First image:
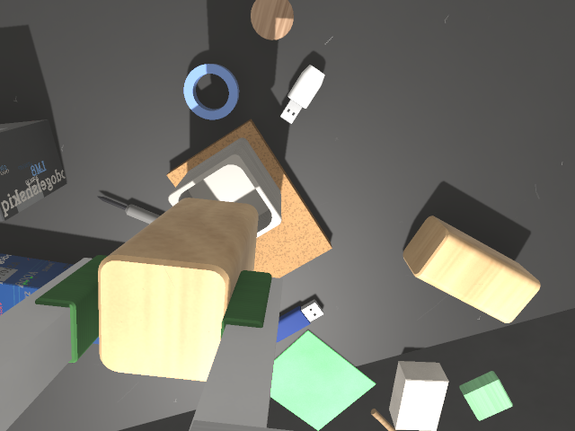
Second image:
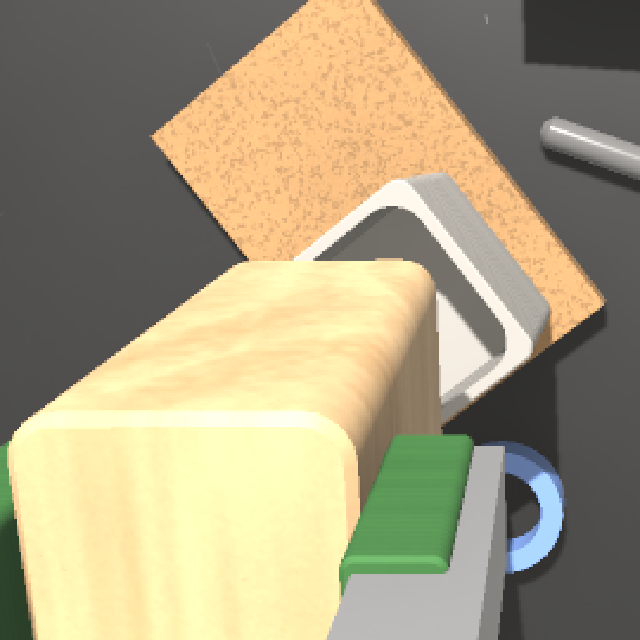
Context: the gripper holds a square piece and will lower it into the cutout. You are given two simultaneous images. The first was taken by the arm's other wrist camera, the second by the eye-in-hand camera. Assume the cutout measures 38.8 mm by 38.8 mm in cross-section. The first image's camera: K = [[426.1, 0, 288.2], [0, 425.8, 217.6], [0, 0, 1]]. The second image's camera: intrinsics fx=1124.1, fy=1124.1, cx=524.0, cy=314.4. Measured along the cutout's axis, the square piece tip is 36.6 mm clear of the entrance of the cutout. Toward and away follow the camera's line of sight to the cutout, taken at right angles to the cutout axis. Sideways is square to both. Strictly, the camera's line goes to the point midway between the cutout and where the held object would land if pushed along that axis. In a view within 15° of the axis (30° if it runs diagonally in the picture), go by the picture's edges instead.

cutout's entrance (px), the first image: (225, 210)
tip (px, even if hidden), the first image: (216, 239)
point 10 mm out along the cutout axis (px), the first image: (223, 216)
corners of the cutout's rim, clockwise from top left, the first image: (172, 198), (235, 159), (277, 220), (216, 256)
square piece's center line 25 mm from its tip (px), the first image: (203, 258)
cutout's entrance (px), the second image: (384, 329)
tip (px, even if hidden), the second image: (333, 363)
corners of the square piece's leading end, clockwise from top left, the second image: (227, 267), (428, 265), (436, 456), (243, 456)
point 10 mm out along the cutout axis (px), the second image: (372, 338)
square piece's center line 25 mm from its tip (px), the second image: (299, 414)
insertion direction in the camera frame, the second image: [0.10, -0.15, 0.98]
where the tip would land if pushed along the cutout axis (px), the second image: (383, 326)
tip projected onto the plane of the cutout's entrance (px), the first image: (225, 210)
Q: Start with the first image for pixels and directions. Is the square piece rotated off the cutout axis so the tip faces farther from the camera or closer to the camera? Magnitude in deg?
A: 5 deg farther
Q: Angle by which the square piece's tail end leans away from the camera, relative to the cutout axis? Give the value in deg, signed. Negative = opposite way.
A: -5
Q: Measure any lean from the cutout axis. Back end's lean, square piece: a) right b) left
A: b
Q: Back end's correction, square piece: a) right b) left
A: a
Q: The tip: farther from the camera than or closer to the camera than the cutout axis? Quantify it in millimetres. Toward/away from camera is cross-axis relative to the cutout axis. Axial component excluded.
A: 0.4 mm farther
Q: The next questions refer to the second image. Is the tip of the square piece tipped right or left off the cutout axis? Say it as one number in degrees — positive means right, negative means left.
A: -4
